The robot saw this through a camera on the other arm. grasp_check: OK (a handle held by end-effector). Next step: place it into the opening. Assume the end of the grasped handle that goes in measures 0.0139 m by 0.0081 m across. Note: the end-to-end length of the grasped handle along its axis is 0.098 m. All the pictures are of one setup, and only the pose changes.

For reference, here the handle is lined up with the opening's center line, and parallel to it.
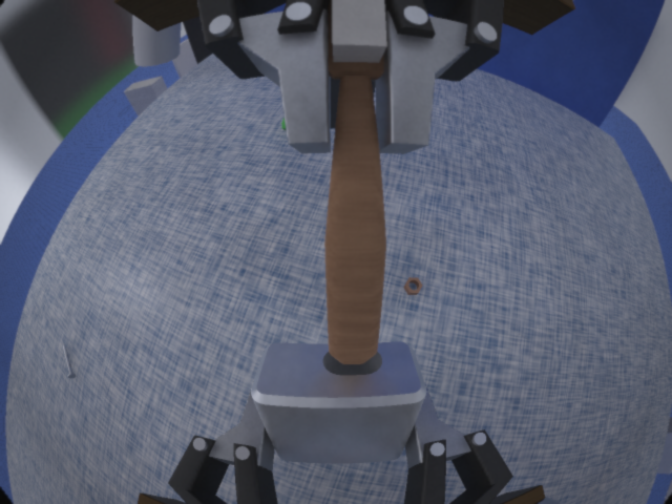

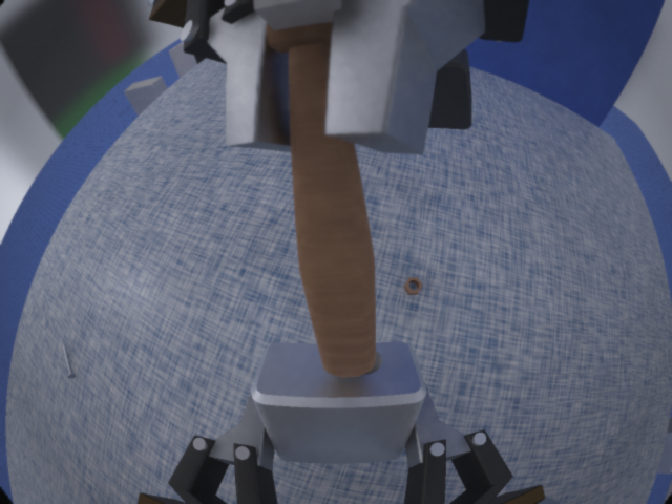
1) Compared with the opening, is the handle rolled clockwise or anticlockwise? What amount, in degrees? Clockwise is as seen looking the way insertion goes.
1° clockwise
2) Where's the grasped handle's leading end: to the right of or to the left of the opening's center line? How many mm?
1 mm left
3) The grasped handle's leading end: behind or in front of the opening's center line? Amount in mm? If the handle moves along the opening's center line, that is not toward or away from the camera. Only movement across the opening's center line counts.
6 mm in front
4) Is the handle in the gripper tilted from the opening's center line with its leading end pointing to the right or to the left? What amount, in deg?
4° right
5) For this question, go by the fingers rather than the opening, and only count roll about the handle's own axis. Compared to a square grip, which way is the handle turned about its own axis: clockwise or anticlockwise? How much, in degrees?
29° anticlockwise
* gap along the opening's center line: 2 mm
